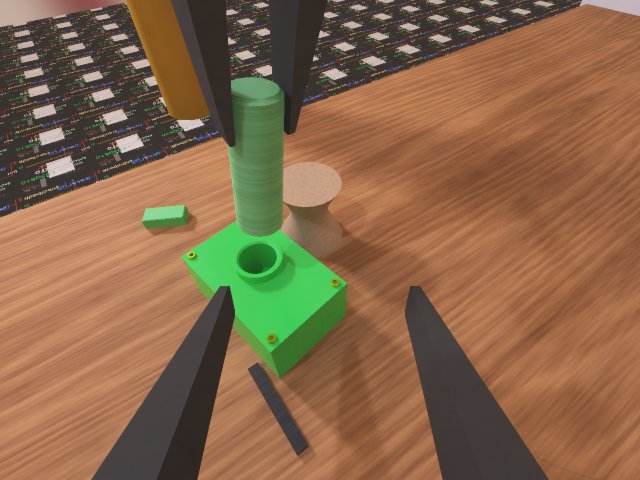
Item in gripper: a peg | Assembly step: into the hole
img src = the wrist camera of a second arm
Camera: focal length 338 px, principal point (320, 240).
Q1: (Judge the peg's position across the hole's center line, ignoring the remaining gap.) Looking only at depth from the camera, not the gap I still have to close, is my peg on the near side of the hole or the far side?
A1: It's on the near side.

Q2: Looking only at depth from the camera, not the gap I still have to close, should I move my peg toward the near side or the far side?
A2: Toward the far side.

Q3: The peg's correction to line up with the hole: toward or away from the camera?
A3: Away

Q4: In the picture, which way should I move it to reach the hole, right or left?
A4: left

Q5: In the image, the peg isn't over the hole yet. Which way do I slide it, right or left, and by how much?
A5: Left, 6.5 mm

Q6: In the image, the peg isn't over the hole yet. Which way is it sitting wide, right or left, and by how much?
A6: Right, 6.5 mm

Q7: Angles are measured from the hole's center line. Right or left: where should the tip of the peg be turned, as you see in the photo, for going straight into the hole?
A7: right

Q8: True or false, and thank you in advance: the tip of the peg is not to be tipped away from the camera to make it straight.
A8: False
